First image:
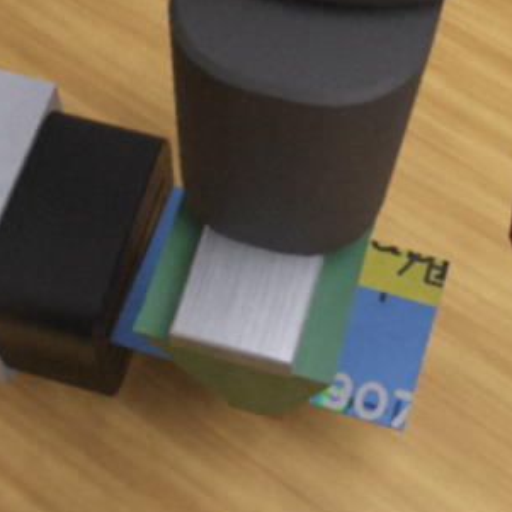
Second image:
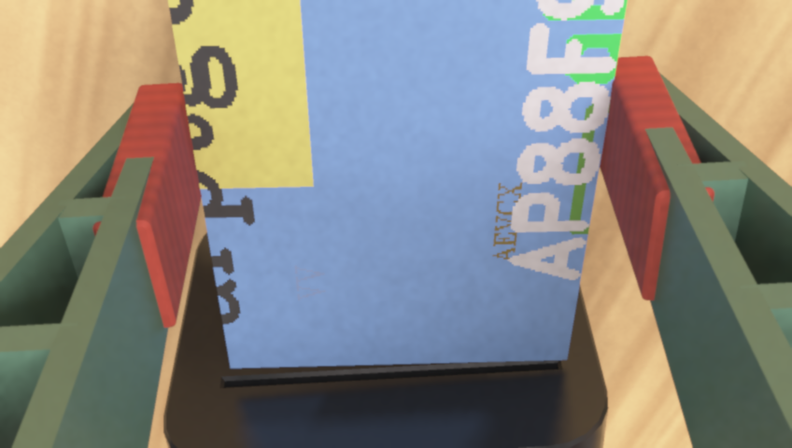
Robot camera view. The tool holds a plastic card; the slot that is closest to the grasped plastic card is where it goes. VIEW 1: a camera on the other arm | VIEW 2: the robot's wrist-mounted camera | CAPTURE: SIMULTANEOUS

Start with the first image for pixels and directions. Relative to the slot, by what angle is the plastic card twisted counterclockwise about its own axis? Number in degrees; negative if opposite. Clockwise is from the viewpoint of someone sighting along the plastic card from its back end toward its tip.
0
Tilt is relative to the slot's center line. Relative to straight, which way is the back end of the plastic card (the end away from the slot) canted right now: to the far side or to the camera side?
Camera side
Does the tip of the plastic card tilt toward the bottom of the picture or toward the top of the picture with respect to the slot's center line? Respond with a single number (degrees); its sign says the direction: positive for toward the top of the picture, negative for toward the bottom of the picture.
1
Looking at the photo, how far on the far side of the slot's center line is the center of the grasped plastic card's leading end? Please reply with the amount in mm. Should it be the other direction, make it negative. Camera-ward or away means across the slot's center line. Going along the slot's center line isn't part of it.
-1.0
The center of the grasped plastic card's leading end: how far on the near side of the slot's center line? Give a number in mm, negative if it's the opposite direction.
1.0
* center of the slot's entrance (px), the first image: (136, 254)
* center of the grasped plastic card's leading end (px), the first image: (143, 260)
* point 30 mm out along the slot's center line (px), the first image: (232, 280)
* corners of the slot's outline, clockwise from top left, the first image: (162, 179), (163, 182), (107, 334), (107, 332)
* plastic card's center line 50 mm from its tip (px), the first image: (304, 308)
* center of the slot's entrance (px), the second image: (390, 373)
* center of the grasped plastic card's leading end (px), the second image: (399, 362)
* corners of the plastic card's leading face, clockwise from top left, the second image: (239, 364), (557, 356), (558, 360), (239, 368)
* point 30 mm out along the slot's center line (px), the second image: (379, 230)
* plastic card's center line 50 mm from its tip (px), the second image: (399, 104)
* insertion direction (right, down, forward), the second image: [0.05, 0.78, 0.63]
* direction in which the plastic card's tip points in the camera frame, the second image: [0.00, 0.75, 0.66]
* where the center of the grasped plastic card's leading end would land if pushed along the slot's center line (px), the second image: (400, 374)
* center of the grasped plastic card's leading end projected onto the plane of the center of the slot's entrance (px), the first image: (134, 258)
